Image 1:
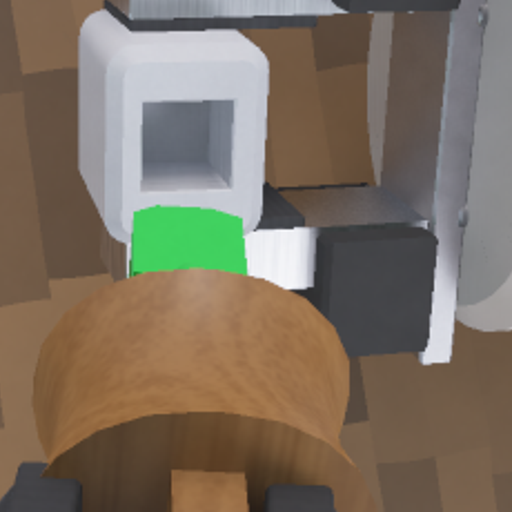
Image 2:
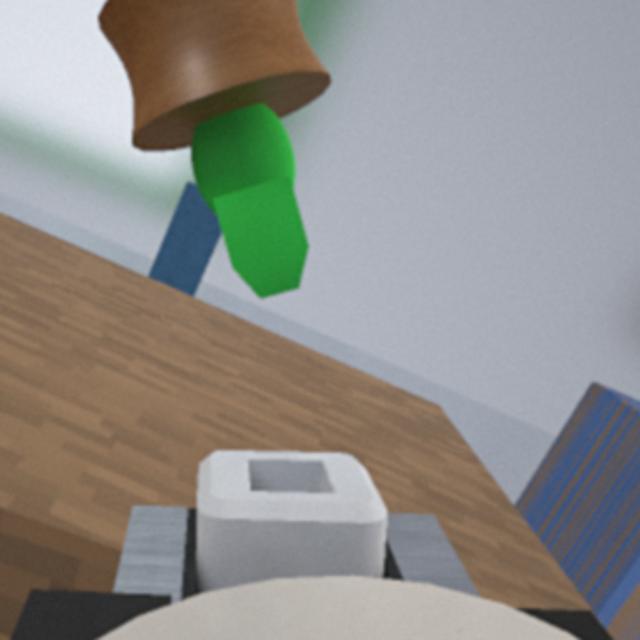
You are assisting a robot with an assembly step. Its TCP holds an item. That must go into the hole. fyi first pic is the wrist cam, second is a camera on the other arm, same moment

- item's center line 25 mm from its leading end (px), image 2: (241, 157)
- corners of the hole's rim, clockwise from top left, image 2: (247, 457), (322, 458), (334, 492), (250, 490)
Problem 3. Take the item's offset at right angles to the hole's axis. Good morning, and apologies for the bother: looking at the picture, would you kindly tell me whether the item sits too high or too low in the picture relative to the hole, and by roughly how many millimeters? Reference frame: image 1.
Too low, by 2 mm
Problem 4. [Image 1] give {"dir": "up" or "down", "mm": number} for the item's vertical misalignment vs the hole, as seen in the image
{"dir": "down", "mm": 2}
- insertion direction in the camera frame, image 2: [0.00, 0.98, 0.22]
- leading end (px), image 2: (278, 293)
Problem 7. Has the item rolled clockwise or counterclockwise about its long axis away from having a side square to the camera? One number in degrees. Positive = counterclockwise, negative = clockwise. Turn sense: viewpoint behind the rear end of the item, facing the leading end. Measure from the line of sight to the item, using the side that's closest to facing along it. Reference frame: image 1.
-7
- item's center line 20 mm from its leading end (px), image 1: (186, 327)
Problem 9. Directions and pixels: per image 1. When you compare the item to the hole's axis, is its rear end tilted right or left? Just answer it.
left
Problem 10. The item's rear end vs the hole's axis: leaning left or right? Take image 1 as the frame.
left
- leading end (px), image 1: (181, 228)
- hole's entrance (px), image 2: (288, 473)
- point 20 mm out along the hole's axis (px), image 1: (218, 186)
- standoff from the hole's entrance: 31 mm
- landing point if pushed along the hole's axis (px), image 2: (273, 456)
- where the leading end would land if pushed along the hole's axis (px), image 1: (138, 161)
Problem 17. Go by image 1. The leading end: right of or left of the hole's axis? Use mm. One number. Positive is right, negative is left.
-7
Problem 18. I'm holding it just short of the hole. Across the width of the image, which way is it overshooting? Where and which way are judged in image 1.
To the left.
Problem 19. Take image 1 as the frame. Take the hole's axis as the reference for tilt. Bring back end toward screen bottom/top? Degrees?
Toward screen top, 16°
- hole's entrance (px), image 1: (187, 146)
